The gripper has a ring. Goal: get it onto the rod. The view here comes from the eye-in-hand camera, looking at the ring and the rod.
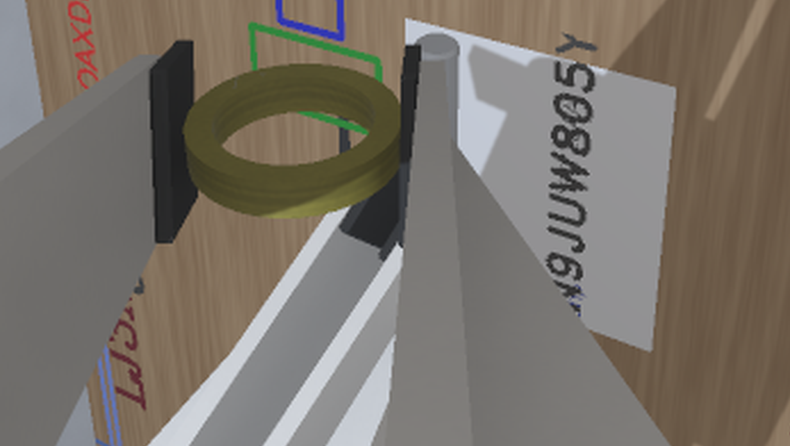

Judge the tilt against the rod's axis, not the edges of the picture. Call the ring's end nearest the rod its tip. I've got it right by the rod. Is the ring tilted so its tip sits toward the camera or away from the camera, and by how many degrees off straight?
Tip toward the camera, 6°
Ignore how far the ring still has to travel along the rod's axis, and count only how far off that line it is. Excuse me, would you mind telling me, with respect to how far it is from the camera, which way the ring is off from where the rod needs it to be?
Too near the camera
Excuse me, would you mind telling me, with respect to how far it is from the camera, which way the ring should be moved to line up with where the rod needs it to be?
Farther from the camera
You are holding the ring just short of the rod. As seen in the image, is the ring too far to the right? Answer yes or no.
No
